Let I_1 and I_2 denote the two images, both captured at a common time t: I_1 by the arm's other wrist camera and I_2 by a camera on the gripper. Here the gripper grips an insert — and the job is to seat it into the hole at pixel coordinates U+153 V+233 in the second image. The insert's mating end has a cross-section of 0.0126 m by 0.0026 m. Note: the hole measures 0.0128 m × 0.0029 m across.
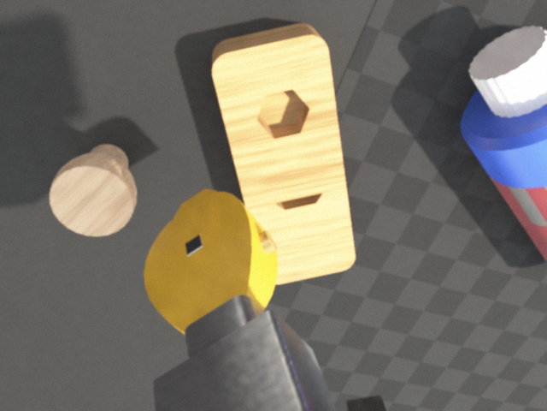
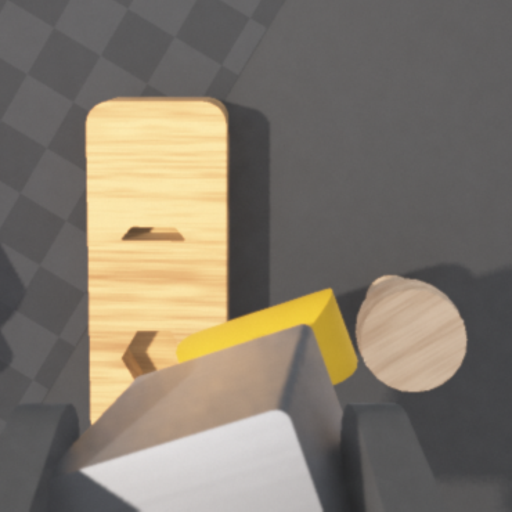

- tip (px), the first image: (194, 198)
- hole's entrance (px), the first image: (299, 202)
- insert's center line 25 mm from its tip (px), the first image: (211, 266)
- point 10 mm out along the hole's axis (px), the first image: (305, 222)
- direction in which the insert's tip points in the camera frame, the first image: [-0.25, -0.57, 0.78]
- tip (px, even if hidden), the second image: (282, 317)
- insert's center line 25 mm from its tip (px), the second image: (265, 355)
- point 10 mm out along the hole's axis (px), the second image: (145, 247)
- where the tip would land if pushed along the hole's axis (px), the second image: (280, 300)
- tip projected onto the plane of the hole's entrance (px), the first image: (196, 180)

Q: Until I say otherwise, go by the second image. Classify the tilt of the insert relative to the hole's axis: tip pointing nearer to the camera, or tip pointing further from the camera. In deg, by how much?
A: further, 6°

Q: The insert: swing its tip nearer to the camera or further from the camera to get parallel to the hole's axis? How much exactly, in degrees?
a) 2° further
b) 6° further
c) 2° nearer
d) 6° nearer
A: d

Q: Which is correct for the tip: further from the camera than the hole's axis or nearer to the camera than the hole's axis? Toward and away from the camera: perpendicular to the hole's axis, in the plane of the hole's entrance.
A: further

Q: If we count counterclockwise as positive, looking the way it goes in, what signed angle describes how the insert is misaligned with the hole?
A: 21°

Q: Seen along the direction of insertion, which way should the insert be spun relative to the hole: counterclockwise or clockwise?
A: It should be spun clockwise.

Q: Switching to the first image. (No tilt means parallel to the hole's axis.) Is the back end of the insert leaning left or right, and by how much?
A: Right, 9°

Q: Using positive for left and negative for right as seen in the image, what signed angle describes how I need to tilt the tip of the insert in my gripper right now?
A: -9°
